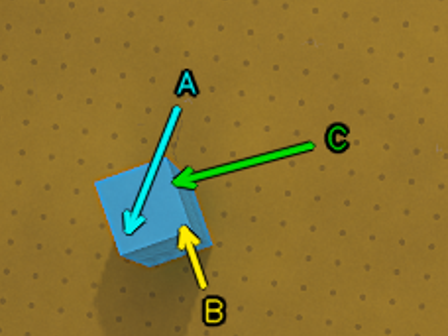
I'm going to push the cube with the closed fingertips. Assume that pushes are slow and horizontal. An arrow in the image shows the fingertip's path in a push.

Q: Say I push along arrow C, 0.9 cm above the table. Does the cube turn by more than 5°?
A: Yes.
